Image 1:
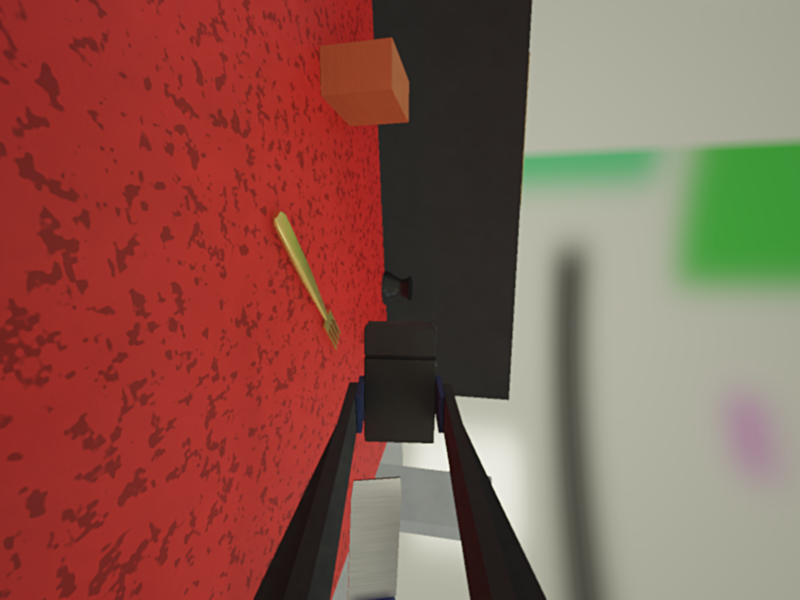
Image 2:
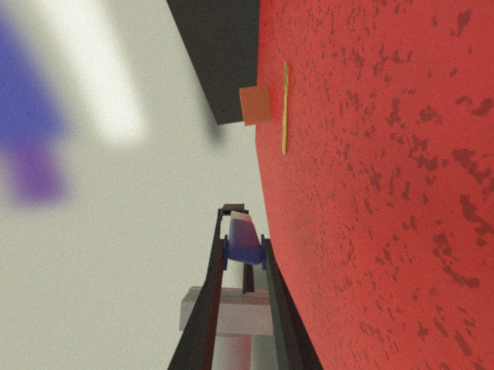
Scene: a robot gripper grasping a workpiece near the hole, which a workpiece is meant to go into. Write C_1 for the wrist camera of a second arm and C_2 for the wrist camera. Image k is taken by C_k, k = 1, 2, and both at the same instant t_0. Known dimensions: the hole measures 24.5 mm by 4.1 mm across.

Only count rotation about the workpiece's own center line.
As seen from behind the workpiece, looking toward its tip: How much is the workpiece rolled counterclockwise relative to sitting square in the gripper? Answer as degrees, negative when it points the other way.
-14

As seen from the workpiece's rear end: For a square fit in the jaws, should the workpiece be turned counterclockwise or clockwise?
counterclockwise

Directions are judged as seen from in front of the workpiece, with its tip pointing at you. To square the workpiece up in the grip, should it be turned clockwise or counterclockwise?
clockwise
